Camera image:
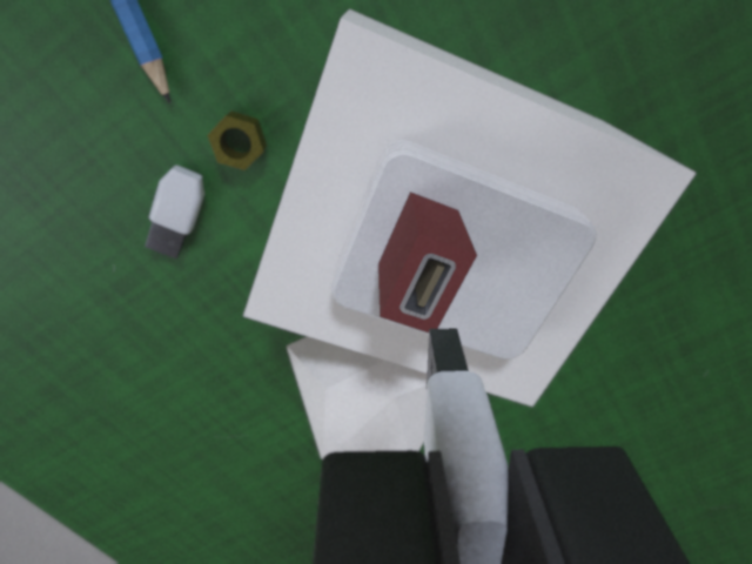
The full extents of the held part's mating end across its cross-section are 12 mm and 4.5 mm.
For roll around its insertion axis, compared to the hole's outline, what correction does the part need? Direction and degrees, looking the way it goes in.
Clockwise 22°
